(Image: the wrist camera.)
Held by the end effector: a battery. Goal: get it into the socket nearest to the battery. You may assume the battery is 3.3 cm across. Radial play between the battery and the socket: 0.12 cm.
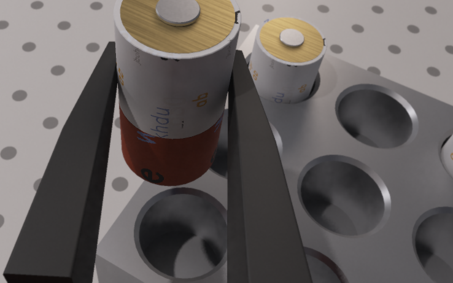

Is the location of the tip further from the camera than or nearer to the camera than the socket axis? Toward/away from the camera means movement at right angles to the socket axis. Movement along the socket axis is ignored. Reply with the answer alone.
Further
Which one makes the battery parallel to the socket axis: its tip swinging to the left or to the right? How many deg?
0°
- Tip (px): [169, 145]
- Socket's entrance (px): [184, 231]
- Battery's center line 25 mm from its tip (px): [172, 99]
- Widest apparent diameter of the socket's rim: 90 px
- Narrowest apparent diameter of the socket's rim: 84 px
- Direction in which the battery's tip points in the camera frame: [-0.06, 0.63, 0.77]
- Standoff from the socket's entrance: 39.1 mm
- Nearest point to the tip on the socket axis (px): [191, 180]
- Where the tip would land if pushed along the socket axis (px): [165, 199]
